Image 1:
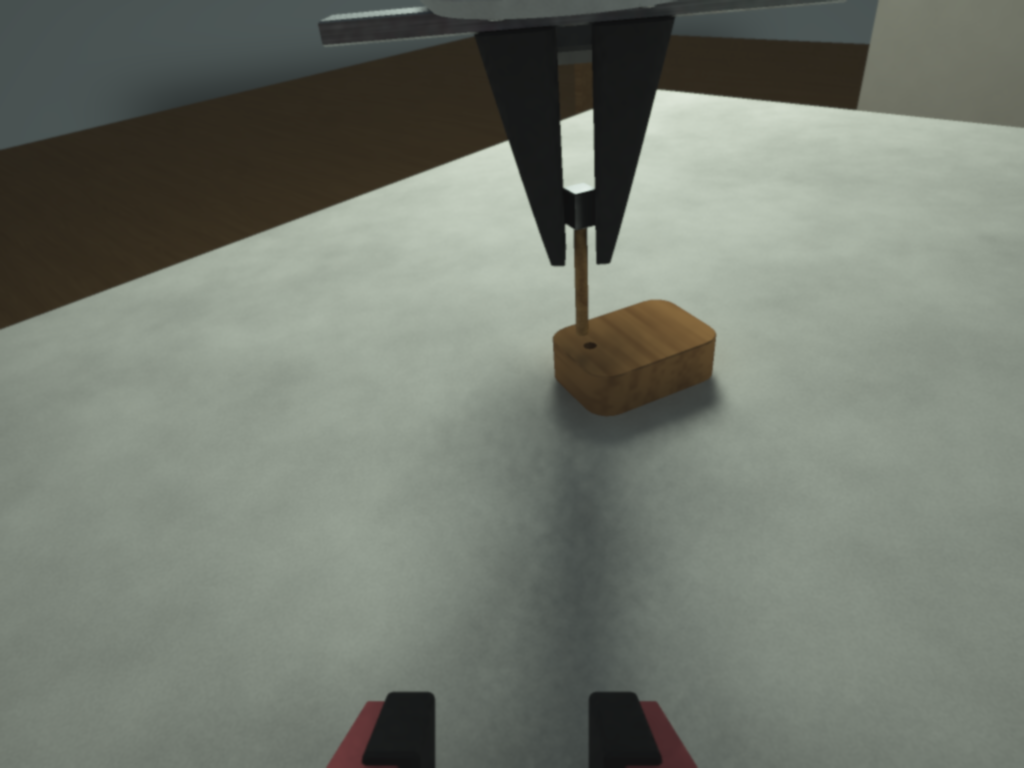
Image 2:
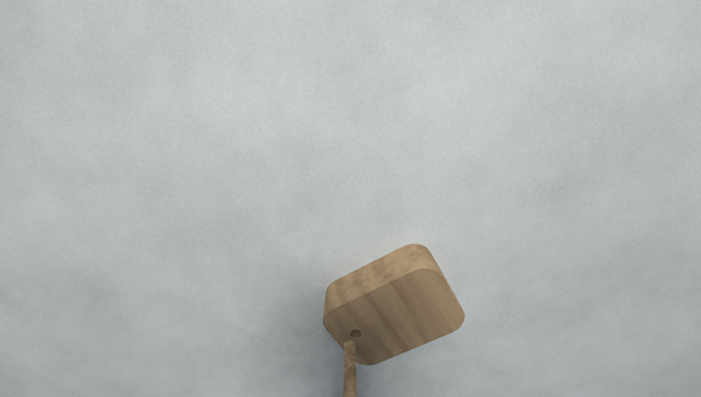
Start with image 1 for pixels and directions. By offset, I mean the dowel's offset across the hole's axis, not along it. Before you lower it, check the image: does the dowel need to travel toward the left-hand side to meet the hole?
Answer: No
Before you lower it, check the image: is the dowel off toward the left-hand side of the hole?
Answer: Yes
